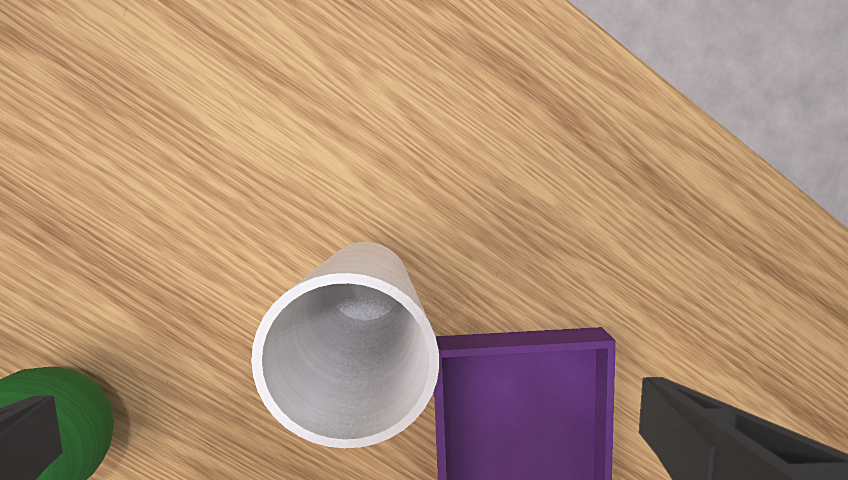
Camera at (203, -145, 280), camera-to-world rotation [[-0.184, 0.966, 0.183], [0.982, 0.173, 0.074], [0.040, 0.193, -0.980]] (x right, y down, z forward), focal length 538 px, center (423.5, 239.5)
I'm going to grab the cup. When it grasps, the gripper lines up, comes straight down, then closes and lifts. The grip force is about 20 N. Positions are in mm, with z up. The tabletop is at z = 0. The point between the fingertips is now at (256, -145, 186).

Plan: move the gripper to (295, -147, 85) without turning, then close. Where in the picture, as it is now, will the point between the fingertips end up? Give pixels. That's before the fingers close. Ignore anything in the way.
(355, 369)

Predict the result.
It's held firmly, and lifts cleanly.

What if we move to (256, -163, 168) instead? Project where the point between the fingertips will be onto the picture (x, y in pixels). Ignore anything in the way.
(282, 361)

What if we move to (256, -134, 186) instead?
(413, 423)
